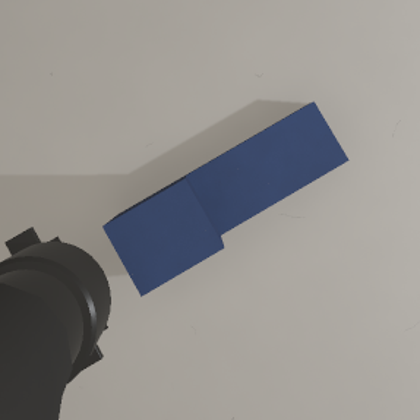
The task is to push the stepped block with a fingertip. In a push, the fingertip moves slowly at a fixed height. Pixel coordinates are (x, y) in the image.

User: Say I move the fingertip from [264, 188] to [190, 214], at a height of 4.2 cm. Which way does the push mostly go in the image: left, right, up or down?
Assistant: left

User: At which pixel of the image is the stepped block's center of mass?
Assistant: [198, 209]

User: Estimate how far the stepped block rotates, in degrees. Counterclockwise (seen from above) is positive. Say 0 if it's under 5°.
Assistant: 0
